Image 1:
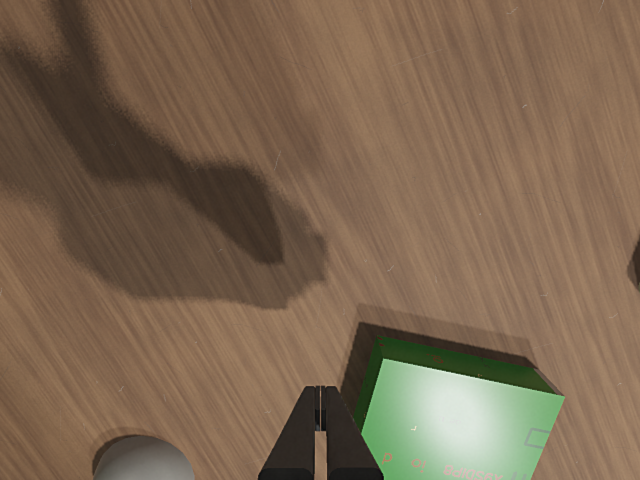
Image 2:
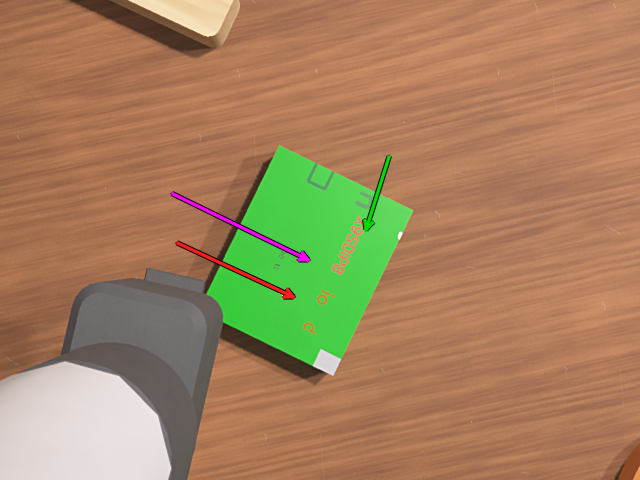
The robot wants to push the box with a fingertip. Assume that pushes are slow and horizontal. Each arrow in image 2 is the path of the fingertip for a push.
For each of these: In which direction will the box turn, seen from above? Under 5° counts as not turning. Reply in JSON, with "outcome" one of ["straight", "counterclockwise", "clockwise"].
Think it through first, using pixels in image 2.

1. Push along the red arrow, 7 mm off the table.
Center of mass: [306, 260]
Path: [177, 243] to [293, 296]
Looking along the push, its line passes 19 mm right of the center of mass.
Pushing on the right turns it counterclockwise.
Answer: {"outcome": "counterclockwise"}
